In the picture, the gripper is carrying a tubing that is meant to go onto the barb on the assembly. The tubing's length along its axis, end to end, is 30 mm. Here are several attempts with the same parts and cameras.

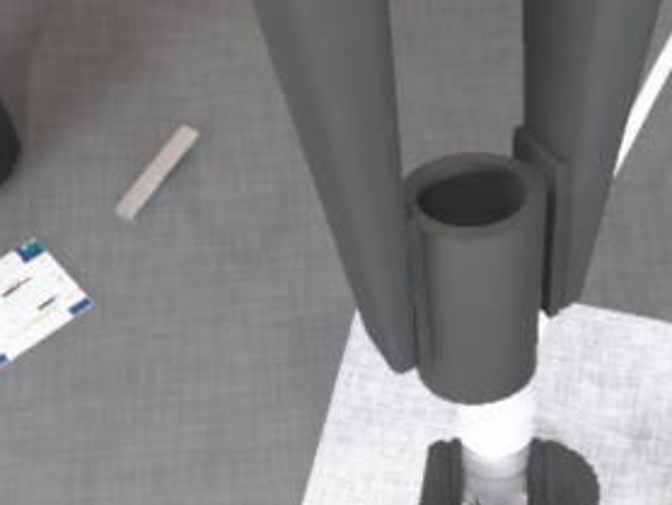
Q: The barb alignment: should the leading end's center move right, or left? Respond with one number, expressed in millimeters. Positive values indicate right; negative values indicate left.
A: 3.5
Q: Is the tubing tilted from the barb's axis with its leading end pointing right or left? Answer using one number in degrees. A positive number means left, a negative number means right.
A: -1.7
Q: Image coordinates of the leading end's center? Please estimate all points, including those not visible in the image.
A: (476,362)
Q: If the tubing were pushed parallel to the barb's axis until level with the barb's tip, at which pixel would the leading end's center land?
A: (475,389)
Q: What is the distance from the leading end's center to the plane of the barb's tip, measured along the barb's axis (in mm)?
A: 6.2 mm

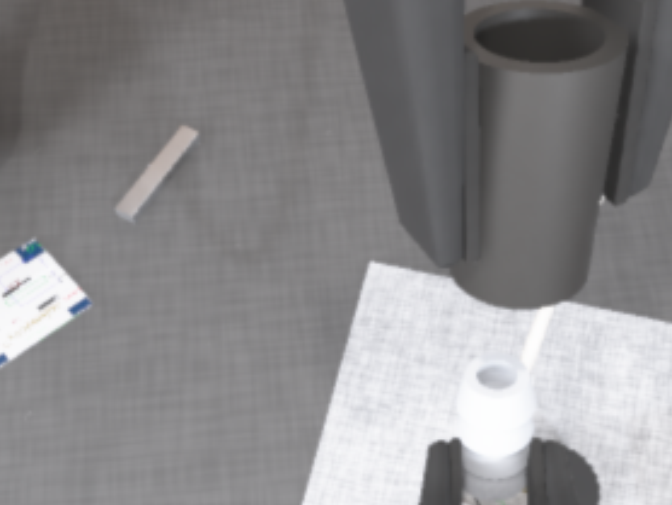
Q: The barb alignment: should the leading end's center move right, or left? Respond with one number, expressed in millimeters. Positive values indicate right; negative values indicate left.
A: -2.4
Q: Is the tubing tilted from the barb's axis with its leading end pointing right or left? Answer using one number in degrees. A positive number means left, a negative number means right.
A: 1.4
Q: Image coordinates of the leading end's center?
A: (518,267)
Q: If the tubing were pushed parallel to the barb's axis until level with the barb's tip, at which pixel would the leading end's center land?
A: (510,395)
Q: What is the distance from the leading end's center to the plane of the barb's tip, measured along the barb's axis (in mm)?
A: 25.2 mm

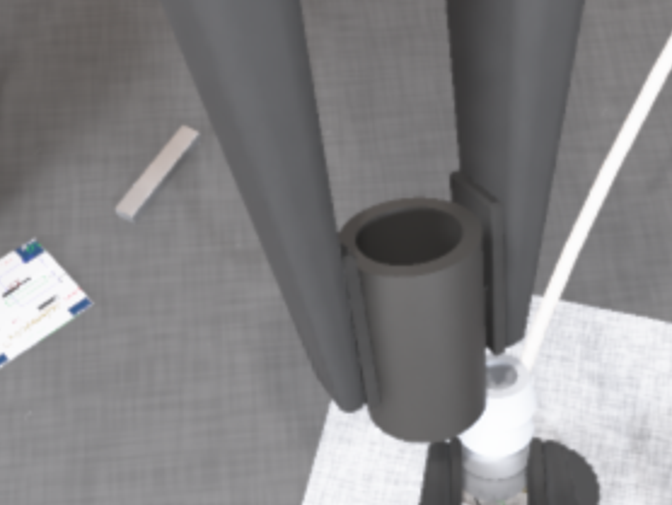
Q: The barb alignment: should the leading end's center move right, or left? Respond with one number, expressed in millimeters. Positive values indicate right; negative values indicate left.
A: 11.5
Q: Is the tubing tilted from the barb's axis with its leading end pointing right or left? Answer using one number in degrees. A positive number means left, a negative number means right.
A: -2.4
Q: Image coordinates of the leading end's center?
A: (427,402)
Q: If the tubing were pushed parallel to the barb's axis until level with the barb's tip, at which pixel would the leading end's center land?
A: (427,408)
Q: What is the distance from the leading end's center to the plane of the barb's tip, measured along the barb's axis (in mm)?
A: 1.5 mm
